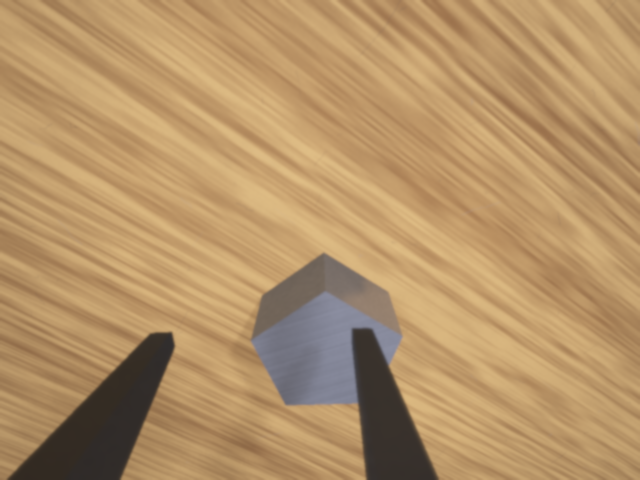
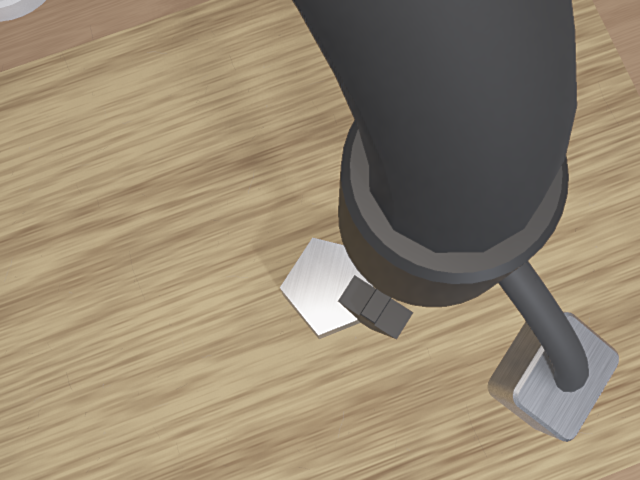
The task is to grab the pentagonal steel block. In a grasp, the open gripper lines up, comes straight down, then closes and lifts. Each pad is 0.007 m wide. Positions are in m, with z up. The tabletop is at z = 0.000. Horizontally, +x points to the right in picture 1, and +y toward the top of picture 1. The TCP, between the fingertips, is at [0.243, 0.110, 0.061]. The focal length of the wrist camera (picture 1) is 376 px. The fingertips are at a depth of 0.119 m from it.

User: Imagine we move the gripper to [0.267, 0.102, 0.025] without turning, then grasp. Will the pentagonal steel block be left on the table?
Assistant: Yes

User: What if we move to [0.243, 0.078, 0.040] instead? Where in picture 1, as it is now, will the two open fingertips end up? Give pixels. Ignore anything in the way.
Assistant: [204, 368] and [344, 365]

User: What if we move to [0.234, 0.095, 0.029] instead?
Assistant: [184, 316] and [321, 314]

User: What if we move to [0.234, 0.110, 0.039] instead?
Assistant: [169, 301] and [322, 297]

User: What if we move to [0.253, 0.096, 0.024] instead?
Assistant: [232, 308] and [366, 305]
